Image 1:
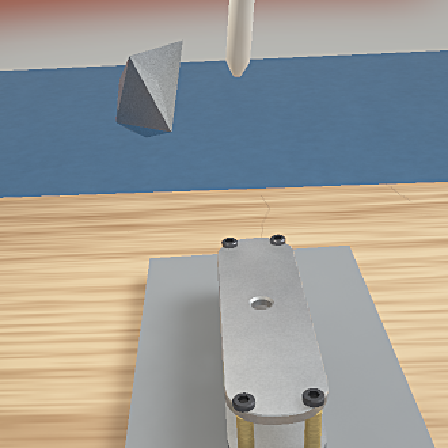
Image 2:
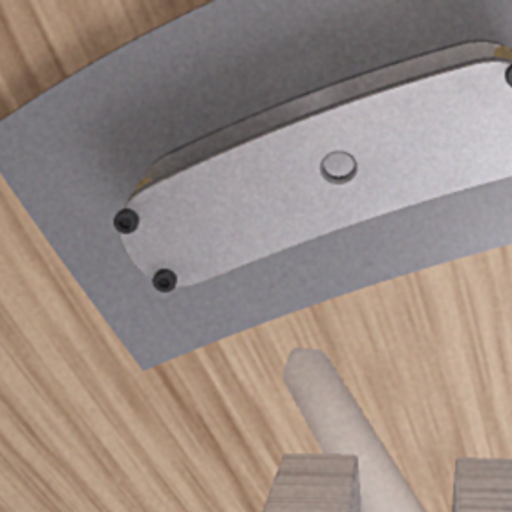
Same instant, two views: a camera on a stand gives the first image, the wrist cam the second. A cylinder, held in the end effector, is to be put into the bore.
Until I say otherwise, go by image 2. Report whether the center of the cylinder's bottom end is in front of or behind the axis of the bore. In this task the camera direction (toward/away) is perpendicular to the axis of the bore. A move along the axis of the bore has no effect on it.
in front
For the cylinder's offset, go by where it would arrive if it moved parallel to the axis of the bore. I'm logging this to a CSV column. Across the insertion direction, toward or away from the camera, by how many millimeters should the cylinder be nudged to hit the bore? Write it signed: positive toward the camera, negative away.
-3.6
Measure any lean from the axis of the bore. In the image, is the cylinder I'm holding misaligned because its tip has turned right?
No
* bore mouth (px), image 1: (261, 302)
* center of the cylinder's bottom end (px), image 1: (236, 76)
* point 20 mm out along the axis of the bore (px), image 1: (259, 252)
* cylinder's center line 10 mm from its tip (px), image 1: (239, 39)
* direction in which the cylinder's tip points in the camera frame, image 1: [-0.07, 0.98, 0.19]
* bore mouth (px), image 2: (338, 167)
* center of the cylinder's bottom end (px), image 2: (296, 353)
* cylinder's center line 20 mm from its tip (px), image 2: (349, 443)
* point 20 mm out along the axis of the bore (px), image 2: (336, 202)
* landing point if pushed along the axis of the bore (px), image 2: (320, 152)
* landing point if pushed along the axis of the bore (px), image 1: (246, 307)
